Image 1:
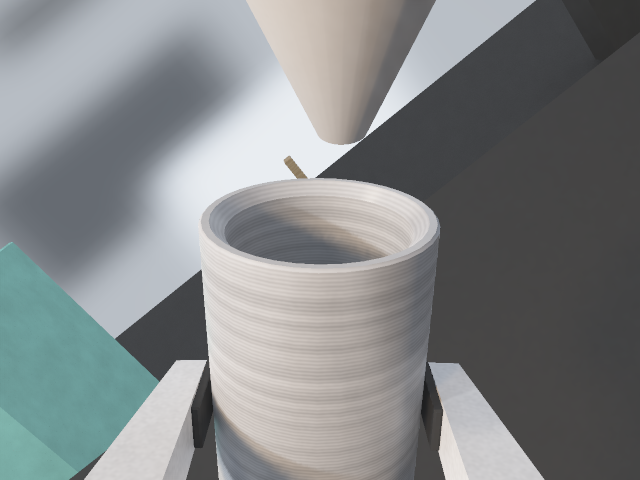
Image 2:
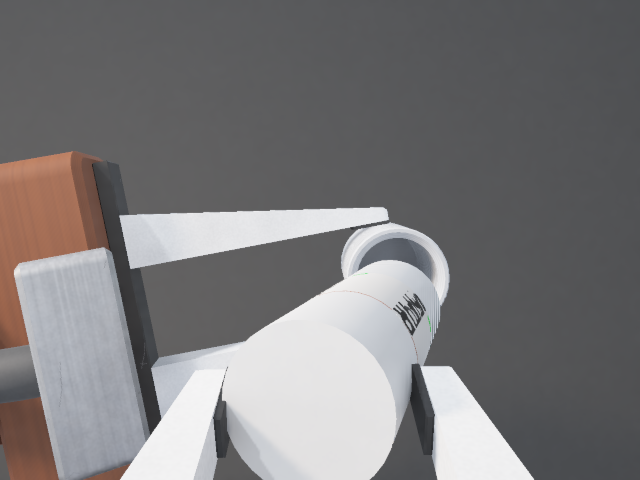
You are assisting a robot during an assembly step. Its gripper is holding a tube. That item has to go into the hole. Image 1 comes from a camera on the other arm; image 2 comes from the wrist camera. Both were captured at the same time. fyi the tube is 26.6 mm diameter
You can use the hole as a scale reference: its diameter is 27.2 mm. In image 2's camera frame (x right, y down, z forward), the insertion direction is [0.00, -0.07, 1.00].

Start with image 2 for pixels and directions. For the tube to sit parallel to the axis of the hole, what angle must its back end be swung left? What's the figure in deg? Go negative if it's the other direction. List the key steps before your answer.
Tip at (403, 293)
50 mm back along its center line: (372, 330)
If it were straight, that would be at (434, 329)
The difference has a component of 61.2 px left
At about 4.41 px/mm, that's 61.2 / 4.41 = 13.9 mm
Its back end leans asin(13.9 / 50) = 16° that way, so its tip points right
=> -16

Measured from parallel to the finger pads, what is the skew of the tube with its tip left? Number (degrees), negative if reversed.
-16

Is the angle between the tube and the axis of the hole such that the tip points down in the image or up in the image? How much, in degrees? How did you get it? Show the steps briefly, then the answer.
Tip at (403, 293)
50 mm back along its center line: (372, 330)
If it were straight, that would be at (434, 329)
The difference has a component of 2.6 px down in the image
At about 4.35 px/mm, that's 2.6 / 4.35 = 0.6 mm
Its back end leans asin(0.6 / 50) = 1° that way, so its tip points up in the image
=> 1° up

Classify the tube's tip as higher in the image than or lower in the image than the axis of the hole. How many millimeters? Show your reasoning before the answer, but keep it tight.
Tip at (403, 293), hole at (398, 279)
Gap along the axis ≈ 12.3 mm
Pushed straight in, it lands at (398, 287)
Its miss has a component of 8.8 px down in the image
Scale that way ≈ 3.0 px/mm
Offset = 8.8 / 3.0 = 2.9 mm
=> 2.9 mm lower
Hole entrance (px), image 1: (319, 215)
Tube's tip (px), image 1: (341, 131)
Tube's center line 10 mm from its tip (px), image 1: (341, 59)
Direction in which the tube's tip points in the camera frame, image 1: [0.03, 0.76, 0.65]
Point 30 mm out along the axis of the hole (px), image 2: (412, 293)
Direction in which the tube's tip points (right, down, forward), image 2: [0.28, -0.08, 0.96]
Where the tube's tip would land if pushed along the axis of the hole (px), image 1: (339, 216)

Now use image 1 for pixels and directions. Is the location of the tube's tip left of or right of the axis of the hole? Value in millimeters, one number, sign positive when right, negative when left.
+2.9
